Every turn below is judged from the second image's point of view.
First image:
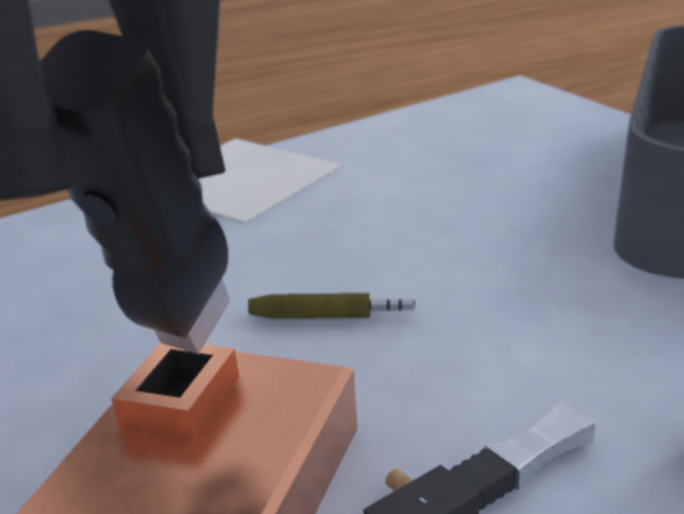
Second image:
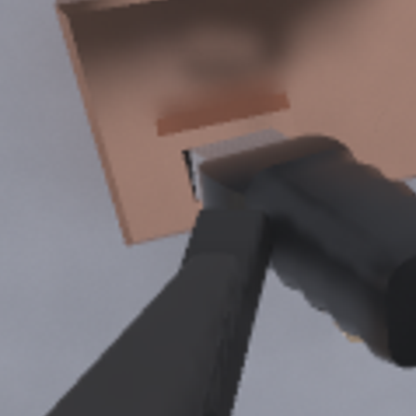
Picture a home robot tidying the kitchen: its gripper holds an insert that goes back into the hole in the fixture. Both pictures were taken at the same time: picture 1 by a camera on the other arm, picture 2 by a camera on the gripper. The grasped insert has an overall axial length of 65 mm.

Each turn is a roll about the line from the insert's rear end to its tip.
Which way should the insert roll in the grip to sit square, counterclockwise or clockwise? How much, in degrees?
4° clockwise
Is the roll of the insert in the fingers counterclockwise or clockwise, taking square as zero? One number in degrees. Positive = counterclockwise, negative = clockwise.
4
